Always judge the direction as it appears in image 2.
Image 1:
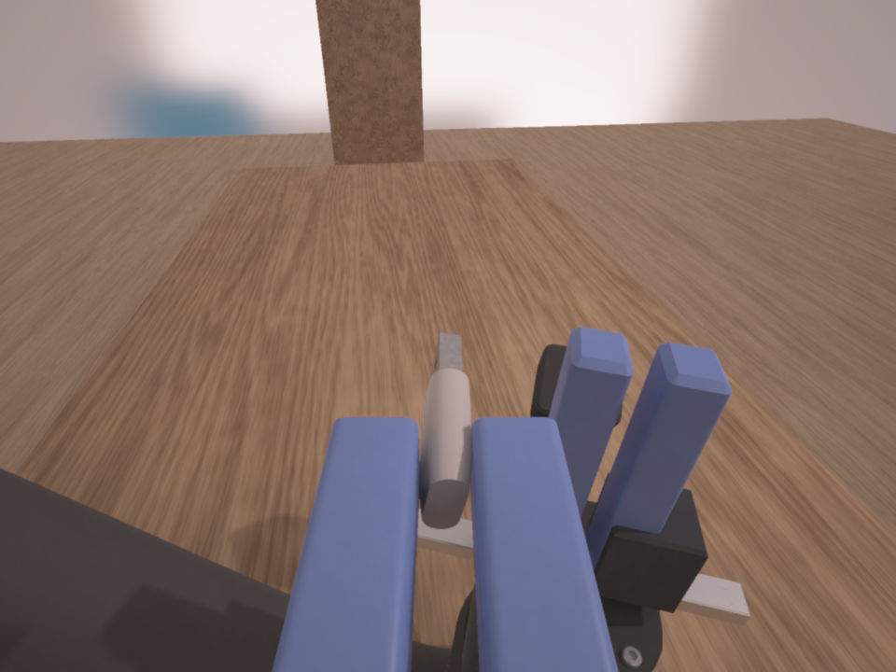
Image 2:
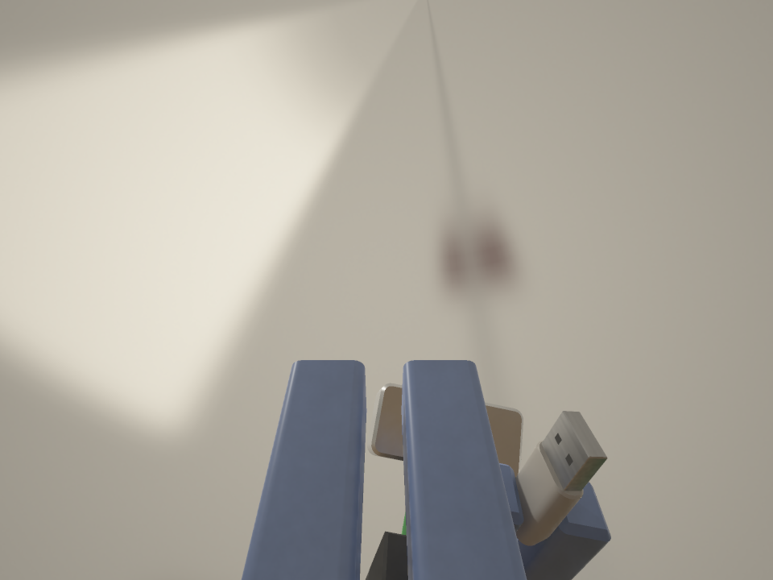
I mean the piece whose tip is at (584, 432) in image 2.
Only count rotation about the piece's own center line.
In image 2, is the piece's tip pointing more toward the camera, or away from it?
Toward

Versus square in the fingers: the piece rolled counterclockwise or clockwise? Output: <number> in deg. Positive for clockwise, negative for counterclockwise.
-11
